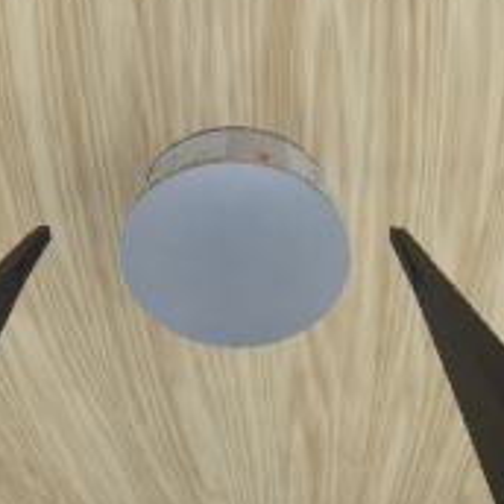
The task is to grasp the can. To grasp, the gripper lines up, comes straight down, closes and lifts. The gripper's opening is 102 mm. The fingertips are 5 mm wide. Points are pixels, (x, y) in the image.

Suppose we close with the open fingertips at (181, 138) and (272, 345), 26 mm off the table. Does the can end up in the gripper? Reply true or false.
true
